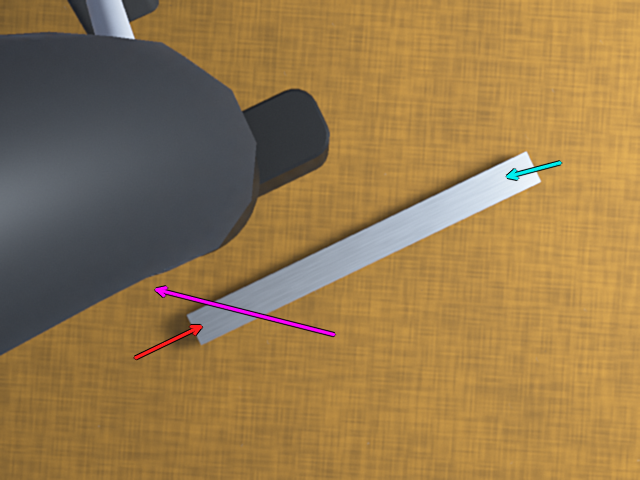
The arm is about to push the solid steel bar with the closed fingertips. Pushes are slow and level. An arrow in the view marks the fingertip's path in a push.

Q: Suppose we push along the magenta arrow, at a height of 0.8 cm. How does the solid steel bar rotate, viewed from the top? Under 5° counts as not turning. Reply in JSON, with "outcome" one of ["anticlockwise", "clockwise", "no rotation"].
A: {"outcome": "clockwise"}
